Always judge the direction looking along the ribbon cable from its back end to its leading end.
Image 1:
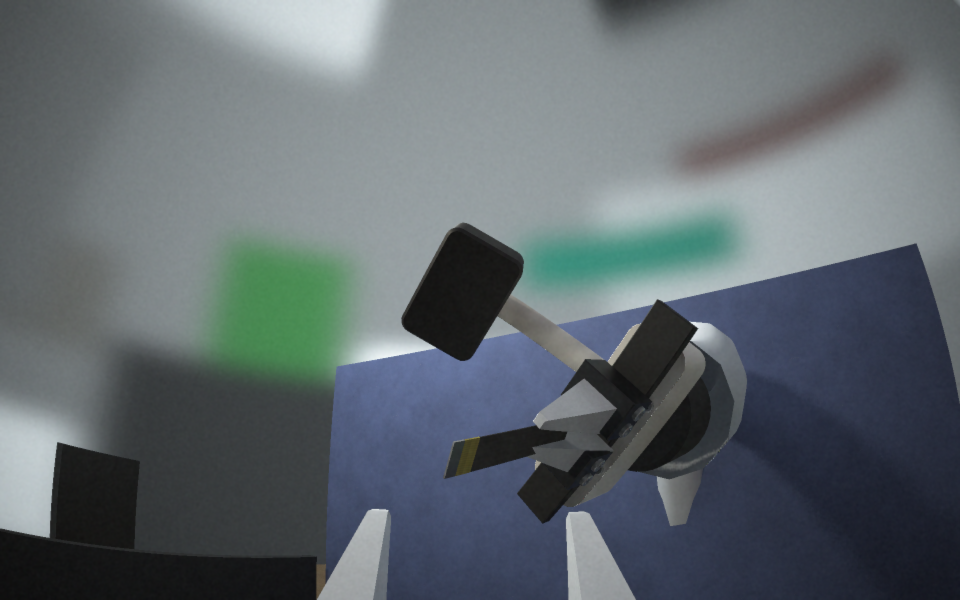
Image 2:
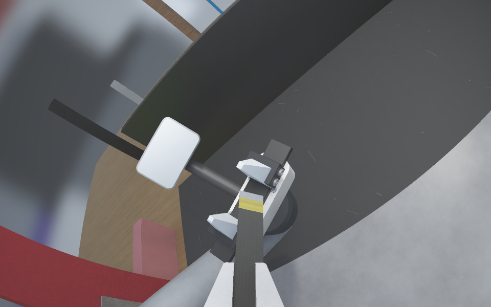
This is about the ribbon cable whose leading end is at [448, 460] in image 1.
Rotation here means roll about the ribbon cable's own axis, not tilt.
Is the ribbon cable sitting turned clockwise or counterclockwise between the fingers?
Clockwise
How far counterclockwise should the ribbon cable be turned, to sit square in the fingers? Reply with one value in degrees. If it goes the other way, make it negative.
+18
